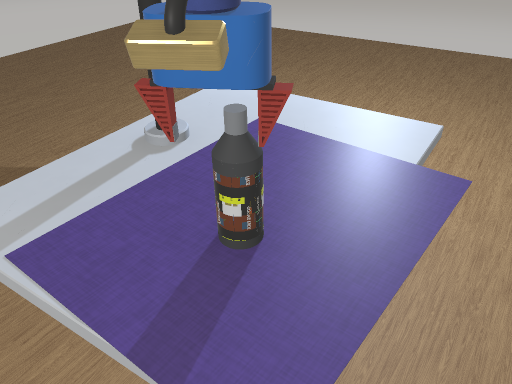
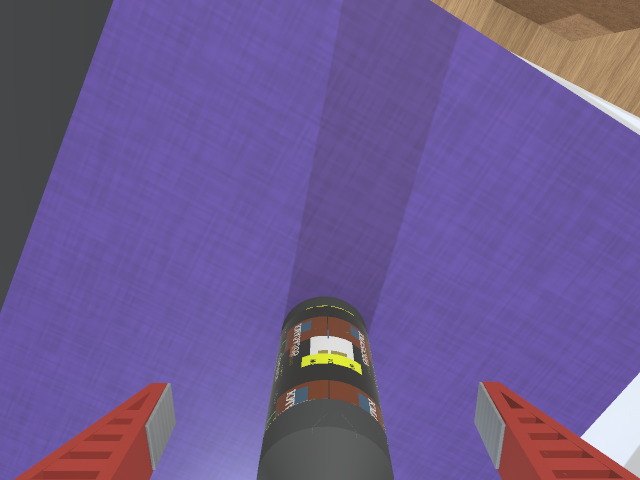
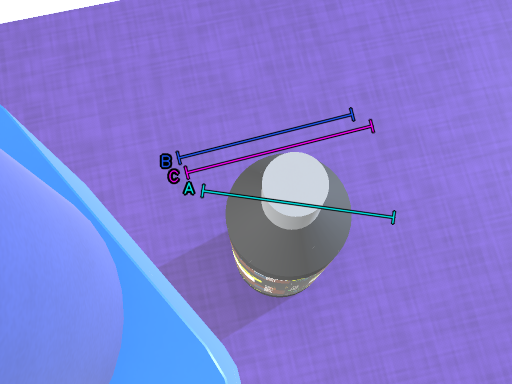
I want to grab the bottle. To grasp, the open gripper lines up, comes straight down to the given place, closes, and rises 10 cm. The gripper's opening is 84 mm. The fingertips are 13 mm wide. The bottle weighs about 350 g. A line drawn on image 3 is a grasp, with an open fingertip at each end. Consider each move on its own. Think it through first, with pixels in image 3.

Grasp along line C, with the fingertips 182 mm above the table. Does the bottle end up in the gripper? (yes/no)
Open fingertips: [186, 172] and [371, 126]
Way in: clear.
The fingers overlap it by 9 mm from their tips.
They meet a corner or a slope.
That's too steep for friction to hold.
Answer: no

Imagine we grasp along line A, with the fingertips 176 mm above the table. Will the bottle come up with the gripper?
Open fingertips: [202, 190] and [393, 217]
Way in: clear.
The fingers overlap it by 14 mm from their tips.
Width at the pads: 27 mm
Once gripped, the pads press on it head-on.
Weight: about 350 g
Center of mass: [283, 233], 5 mm horizontally from the middle of where it's gripped
The pads can hold that.
Answer: Yes
